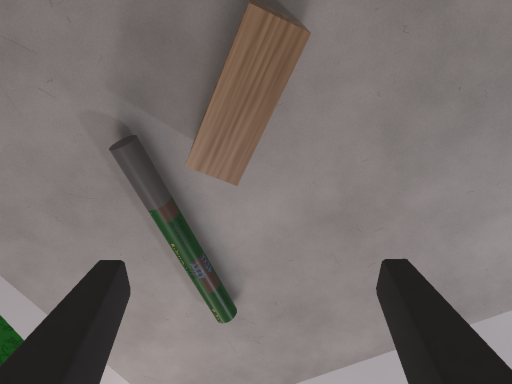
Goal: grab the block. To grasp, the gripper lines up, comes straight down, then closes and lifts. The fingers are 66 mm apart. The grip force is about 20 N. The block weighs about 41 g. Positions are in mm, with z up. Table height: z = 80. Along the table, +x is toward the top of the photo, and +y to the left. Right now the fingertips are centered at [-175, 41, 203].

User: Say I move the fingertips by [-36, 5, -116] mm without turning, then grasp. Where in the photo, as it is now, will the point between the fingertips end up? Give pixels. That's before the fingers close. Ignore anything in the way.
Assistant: [244, 182]

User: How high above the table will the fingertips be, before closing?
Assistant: 7 mm

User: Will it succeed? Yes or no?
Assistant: No
